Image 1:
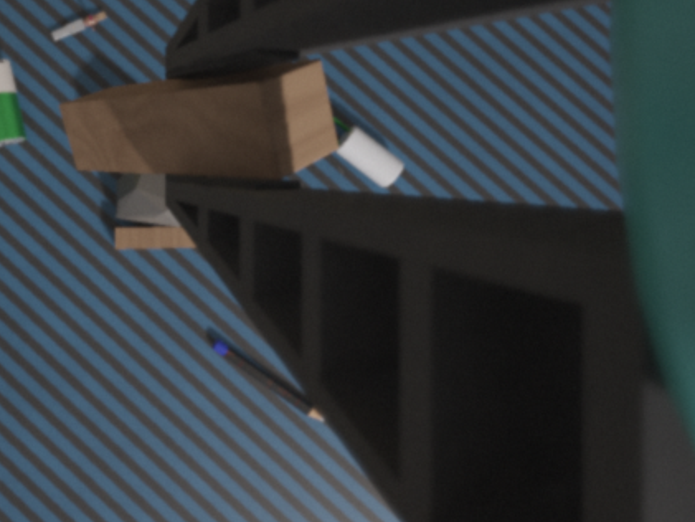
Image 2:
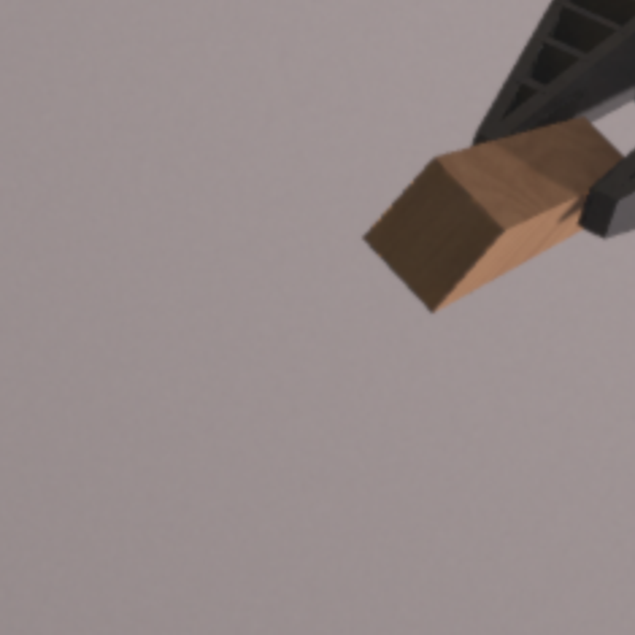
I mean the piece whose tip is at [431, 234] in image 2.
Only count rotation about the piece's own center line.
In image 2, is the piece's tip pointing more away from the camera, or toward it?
Toward

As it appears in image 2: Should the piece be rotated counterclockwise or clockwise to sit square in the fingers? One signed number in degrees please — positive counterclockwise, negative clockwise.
18.4

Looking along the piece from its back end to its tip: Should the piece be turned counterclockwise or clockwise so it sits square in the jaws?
Clockwise

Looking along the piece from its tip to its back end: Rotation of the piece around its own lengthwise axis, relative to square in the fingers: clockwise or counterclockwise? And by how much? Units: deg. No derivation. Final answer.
Clockwise, 18.4 degrees

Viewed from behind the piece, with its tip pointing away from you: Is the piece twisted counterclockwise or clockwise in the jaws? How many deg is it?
Counterclockwise, 18.4 degrees
